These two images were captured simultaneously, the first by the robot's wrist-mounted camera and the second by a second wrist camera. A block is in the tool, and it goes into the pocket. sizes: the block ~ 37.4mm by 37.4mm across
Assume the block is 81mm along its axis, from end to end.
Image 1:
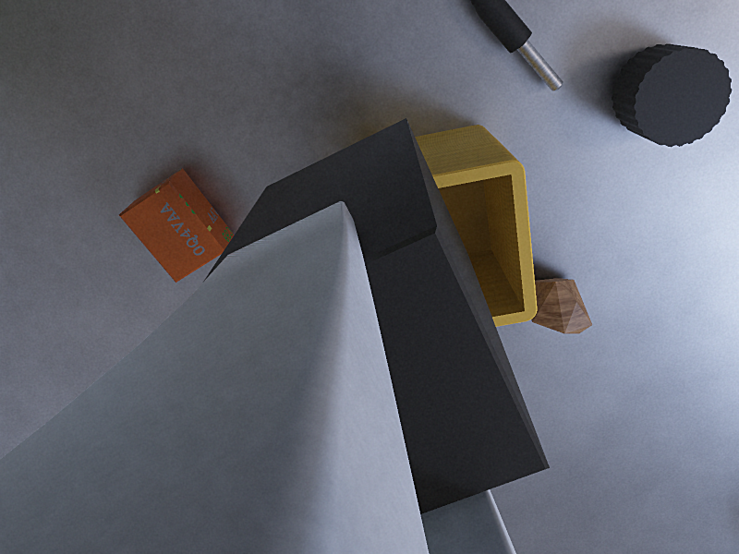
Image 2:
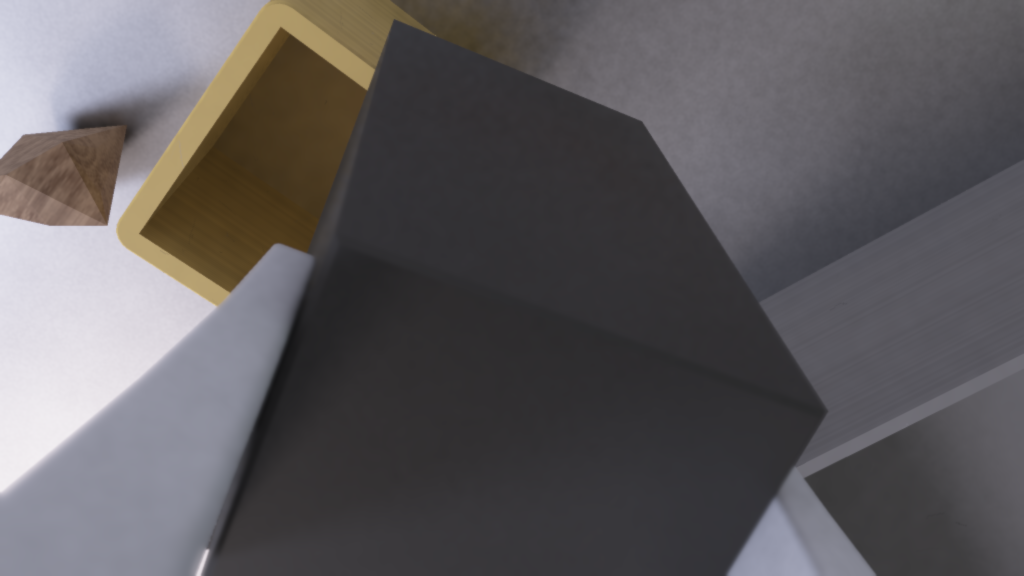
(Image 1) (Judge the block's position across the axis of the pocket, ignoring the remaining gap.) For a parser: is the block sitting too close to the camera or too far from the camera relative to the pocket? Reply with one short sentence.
It is too close to the camera.
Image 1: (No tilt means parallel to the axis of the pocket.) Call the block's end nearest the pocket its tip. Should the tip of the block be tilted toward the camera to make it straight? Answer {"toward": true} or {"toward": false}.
{"toward": true}
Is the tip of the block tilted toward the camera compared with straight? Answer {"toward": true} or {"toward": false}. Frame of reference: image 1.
{"toward": false}
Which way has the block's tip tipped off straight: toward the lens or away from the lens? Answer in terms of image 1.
Away from the lens, by 2°.
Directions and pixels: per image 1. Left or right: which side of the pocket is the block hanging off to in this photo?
left
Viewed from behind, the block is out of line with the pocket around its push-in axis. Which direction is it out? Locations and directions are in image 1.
Counterclockwise
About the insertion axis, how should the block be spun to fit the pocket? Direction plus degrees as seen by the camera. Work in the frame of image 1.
CW 15°
